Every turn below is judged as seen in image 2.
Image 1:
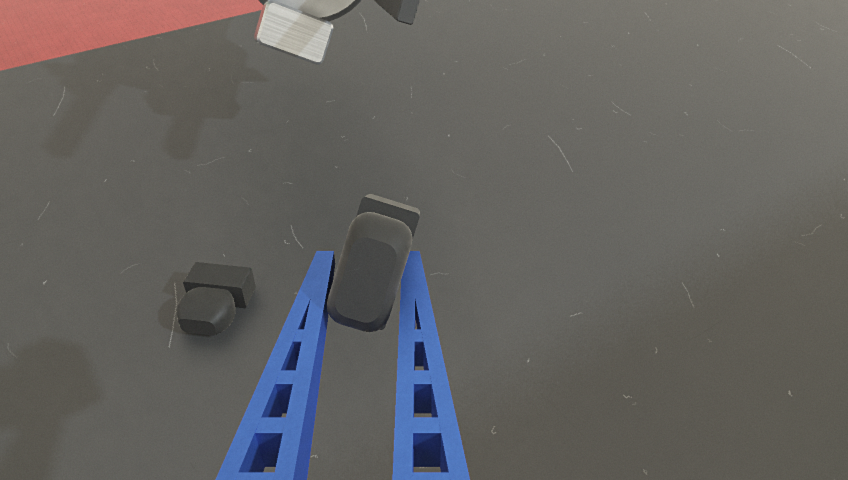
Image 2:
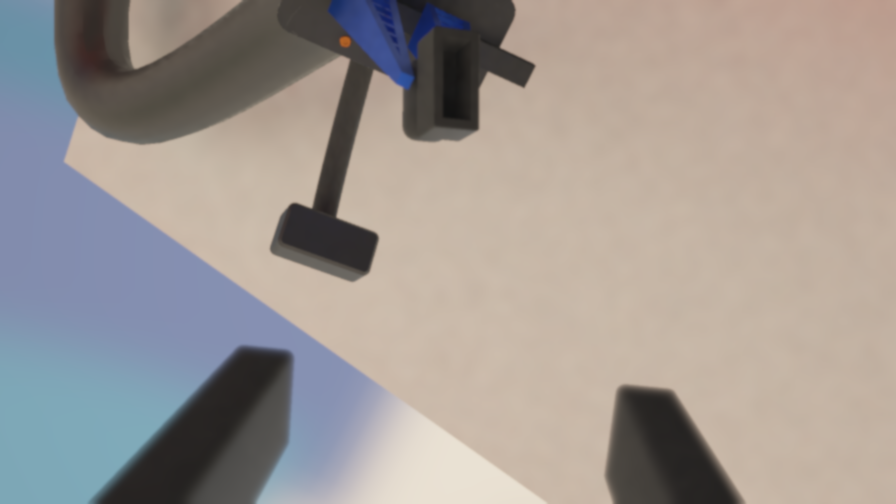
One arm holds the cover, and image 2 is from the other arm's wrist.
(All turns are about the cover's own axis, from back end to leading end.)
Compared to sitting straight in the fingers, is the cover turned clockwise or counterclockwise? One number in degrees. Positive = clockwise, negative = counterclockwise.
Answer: -17
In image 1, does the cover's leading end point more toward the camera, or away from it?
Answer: Away
